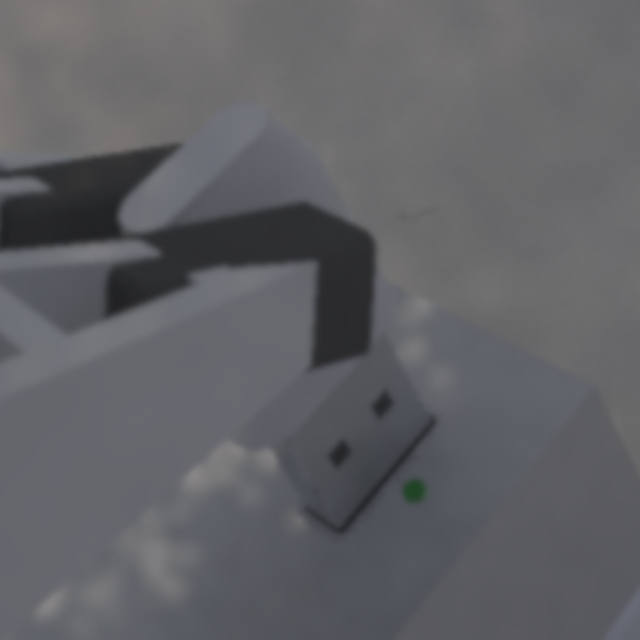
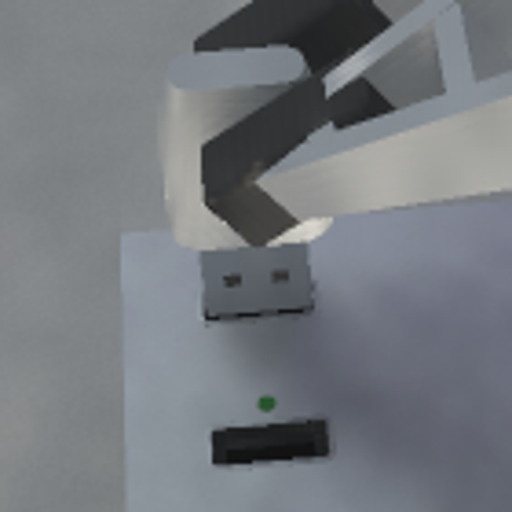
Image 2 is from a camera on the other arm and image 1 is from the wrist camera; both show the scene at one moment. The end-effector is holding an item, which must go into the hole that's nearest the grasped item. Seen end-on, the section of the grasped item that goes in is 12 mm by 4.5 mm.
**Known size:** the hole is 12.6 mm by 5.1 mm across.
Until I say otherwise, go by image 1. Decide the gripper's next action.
It's lined up and straight, so push it straight in.
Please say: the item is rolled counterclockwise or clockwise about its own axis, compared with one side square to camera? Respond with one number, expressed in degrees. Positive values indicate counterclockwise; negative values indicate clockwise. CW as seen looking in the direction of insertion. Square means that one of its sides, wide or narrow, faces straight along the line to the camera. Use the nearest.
20.5
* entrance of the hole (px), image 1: (371, 463)
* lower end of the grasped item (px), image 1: (369, 462)
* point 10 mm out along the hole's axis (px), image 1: (323, 383)
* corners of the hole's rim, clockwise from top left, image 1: (398, 395), (439, 419), (341, 536), (301, 507)
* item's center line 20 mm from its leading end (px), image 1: (272, 296)
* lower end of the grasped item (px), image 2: (258, 298)
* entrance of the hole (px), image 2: (258, 299)
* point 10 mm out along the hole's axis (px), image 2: (252, 237)
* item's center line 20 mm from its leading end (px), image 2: (246, 170)
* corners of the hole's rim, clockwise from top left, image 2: (201, 288), (311, 278), (315, 311), (203, 321)
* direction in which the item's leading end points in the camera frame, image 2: [0.02, 0.65, 0.76]
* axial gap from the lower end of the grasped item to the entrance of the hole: 0 mm
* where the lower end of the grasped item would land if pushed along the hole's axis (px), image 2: (258, 299)
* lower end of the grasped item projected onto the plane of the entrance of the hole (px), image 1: (370, 464)
